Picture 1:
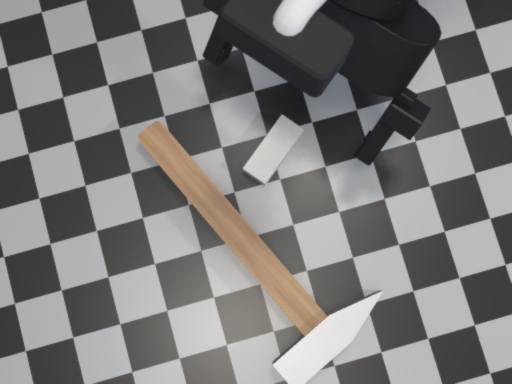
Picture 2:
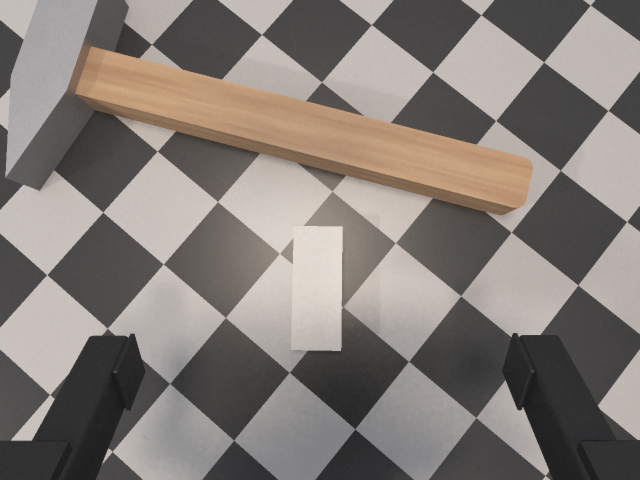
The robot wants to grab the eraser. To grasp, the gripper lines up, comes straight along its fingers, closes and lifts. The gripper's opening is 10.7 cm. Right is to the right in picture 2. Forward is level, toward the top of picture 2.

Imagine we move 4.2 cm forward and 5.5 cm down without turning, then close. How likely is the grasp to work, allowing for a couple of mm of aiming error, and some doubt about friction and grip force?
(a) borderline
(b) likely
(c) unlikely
b

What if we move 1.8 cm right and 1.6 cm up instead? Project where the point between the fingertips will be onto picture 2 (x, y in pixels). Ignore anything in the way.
(392, 359)

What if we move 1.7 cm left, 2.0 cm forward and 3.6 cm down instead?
(276, 287)

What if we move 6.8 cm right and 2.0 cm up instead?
(595, 360)

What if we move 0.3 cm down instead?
(323, 351)
